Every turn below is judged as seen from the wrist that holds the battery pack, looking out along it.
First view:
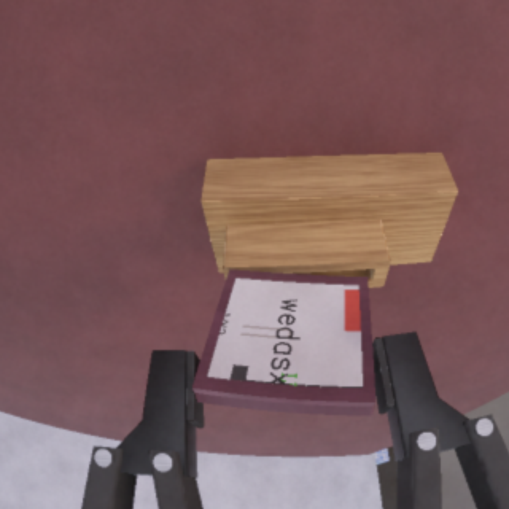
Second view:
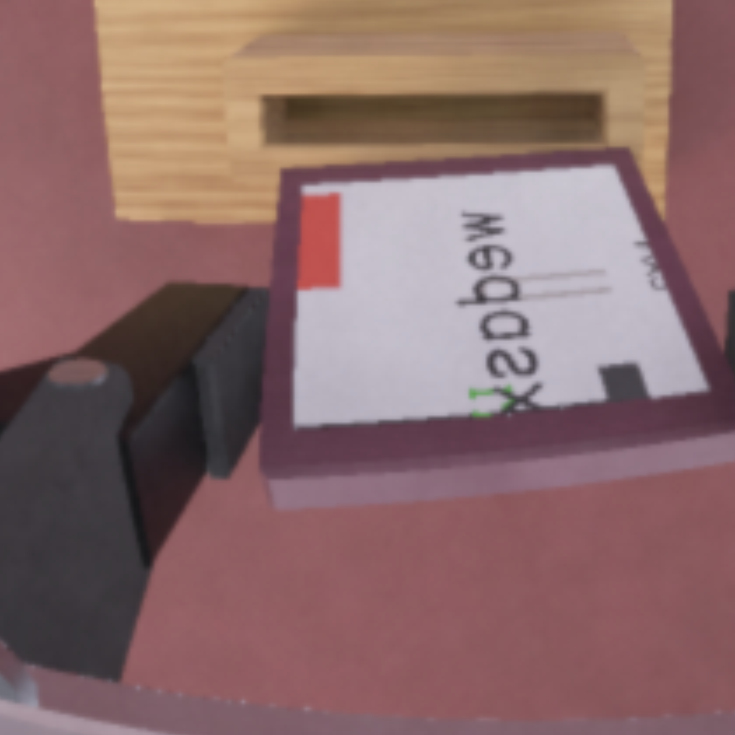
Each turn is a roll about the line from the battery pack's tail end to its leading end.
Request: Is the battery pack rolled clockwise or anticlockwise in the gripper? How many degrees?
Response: clockwise, 2 deg

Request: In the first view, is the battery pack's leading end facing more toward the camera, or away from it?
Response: away

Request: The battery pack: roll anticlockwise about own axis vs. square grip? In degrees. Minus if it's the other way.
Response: -2
